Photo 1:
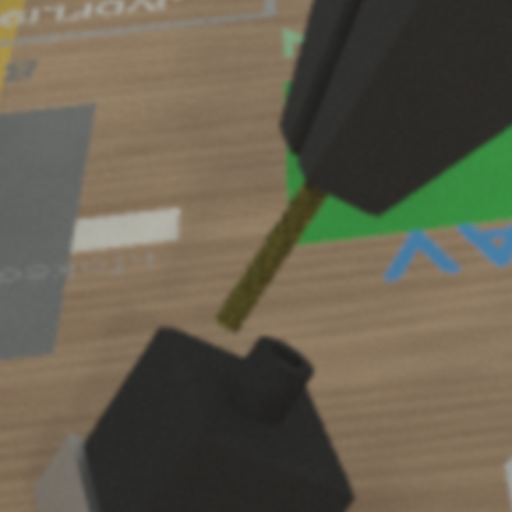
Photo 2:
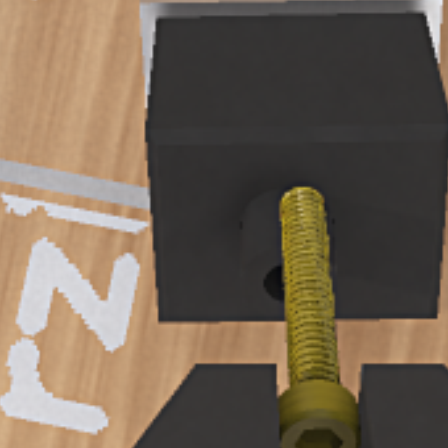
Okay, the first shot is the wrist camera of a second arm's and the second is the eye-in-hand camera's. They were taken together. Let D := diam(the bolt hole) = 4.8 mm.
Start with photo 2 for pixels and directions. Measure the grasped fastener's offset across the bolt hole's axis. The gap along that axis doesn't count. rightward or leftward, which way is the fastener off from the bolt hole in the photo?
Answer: rightward
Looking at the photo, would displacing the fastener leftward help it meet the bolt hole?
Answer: Yes
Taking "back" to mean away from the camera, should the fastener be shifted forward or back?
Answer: back
